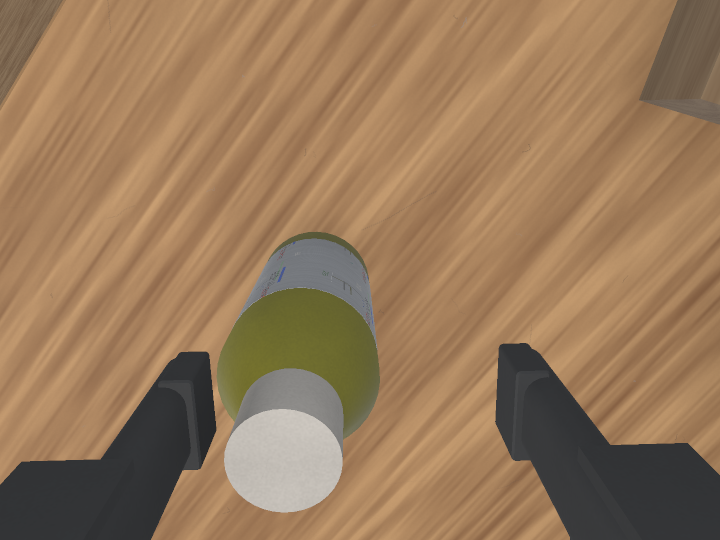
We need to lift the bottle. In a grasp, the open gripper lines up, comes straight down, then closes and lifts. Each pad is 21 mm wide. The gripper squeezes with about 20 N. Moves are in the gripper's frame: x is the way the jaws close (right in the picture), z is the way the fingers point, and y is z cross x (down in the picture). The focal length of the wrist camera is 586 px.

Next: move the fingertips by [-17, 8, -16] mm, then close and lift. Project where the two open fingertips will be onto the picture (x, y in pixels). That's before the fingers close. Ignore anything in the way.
[132, 455] and [441, 446]

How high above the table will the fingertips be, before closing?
140 mm

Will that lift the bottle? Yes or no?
Yes

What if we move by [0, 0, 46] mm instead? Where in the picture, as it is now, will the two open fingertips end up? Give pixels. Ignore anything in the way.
[243, 328] and [463, 323]
